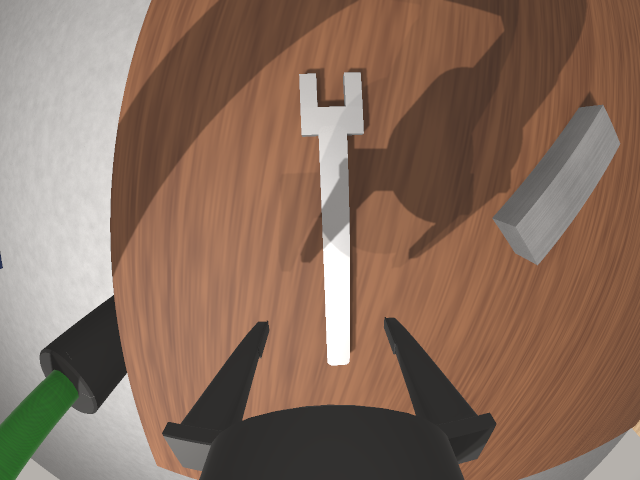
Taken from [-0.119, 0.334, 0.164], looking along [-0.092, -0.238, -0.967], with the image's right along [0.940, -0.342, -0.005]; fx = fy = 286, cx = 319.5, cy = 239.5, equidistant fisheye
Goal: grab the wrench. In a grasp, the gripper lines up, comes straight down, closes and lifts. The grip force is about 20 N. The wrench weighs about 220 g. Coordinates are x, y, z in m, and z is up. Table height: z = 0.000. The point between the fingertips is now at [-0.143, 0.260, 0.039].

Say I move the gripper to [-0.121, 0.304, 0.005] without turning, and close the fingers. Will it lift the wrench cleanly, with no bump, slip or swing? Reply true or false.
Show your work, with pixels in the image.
Open fingertips: [284, 217] and [387, 214]
Their height above the table: 0.005 m
Way in: clear.
The fingers overlap it by 0.004 m from their tips.
Width at the pads: 0.014 m
Once gripped, the pads press on it head-on.
Weight: about 220 g
Center of mass: [335, 219], 0.002 m horizontally from the middle of where it's gripped
The pads can hold that.
Answer: true

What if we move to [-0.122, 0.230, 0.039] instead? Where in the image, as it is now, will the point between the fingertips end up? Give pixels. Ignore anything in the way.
[379, 355]

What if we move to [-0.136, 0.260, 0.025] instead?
[338, 308]
